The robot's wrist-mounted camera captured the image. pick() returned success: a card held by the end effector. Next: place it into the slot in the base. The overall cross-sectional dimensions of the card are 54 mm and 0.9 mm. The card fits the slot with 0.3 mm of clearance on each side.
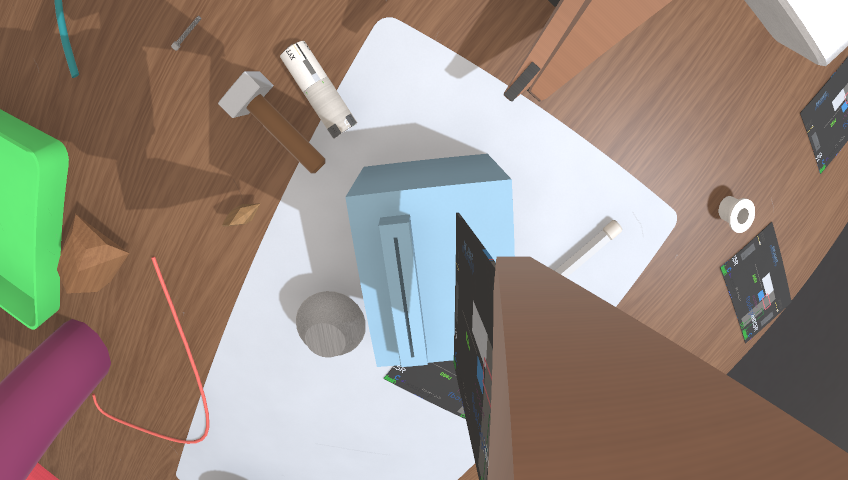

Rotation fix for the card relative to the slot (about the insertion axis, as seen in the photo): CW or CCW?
CCW
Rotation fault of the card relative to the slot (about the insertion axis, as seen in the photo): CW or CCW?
CW
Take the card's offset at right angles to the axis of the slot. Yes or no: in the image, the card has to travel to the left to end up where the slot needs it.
Yes
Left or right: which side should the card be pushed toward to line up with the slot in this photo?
left
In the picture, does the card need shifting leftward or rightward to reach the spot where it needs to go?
It needs shifting leftward.
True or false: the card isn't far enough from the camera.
True
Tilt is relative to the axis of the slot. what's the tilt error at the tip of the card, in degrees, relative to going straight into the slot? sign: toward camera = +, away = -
-8°
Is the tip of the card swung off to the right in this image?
No.
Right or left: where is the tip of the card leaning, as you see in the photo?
left
